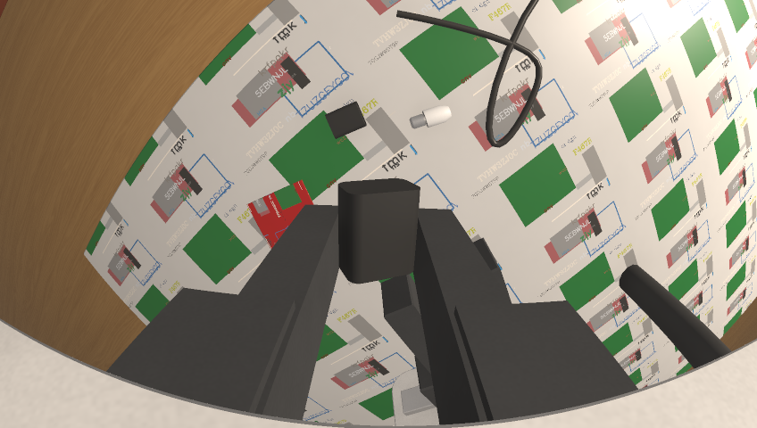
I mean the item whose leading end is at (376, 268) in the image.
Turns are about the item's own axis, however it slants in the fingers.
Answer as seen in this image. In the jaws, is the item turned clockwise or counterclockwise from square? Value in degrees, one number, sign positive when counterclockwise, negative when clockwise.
+24
